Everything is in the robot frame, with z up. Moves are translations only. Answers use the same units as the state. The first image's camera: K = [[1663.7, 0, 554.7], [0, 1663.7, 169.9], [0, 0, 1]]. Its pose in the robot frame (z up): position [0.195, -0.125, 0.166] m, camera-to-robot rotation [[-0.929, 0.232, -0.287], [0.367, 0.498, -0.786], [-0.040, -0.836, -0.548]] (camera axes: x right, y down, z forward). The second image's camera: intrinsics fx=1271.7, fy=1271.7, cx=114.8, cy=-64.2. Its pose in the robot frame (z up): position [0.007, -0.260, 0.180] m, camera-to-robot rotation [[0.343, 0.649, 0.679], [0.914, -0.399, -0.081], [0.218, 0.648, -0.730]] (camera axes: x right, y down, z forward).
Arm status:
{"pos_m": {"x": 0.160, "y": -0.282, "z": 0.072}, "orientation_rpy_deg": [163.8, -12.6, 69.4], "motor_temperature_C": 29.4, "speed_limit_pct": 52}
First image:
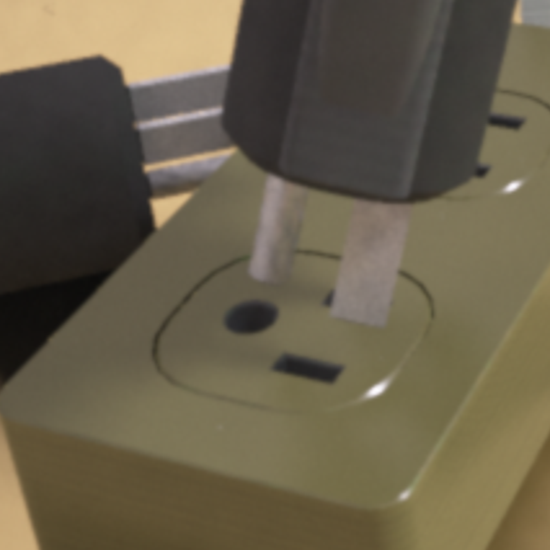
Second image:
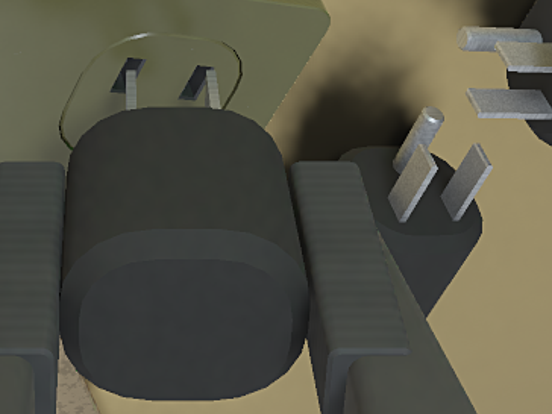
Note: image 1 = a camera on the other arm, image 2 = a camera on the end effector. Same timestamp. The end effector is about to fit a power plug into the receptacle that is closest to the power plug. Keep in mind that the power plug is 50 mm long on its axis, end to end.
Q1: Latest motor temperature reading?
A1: 29.4 C

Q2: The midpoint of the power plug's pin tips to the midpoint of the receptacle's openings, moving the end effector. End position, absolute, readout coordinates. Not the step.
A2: {"x": 0.163, "y": -0.285, "z": 0.065}
